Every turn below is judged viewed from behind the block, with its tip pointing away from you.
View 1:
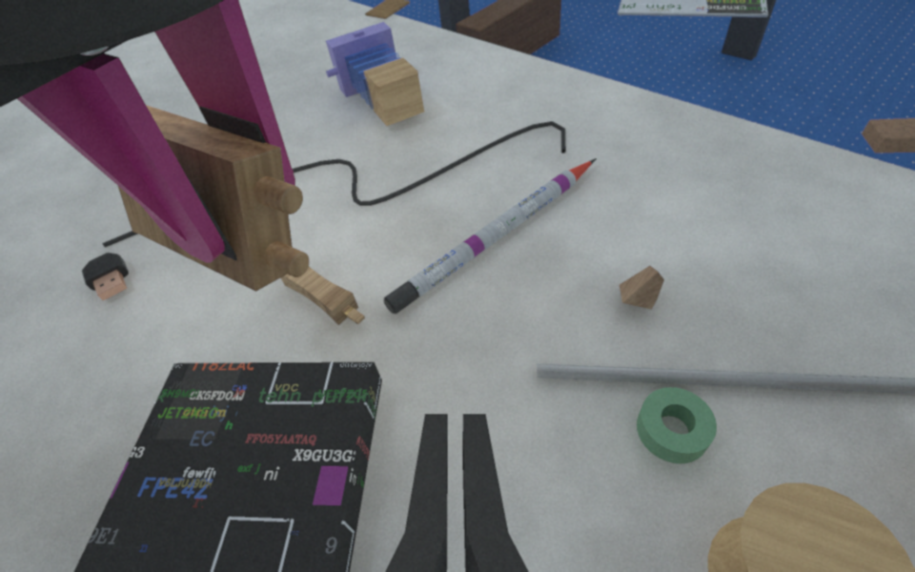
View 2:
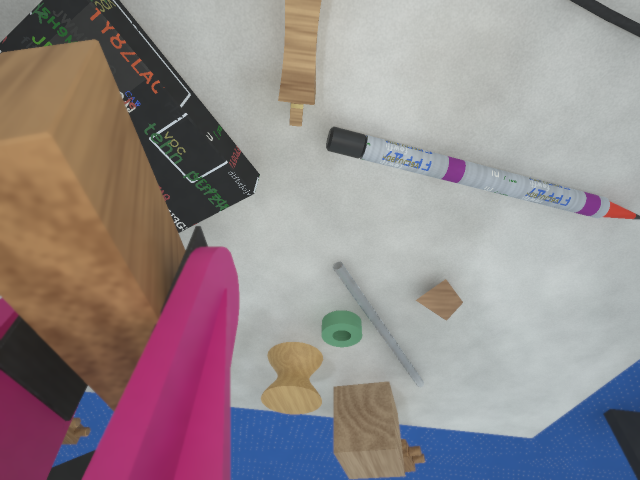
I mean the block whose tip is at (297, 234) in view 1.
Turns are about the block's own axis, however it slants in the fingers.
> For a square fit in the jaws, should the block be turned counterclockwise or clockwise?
clockwise
